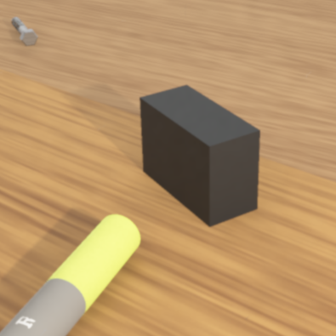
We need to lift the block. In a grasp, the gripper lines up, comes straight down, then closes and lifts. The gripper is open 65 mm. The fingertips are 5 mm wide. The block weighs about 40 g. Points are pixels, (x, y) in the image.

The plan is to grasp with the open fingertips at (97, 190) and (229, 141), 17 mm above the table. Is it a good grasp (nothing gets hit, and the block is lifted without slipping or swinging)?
Yes
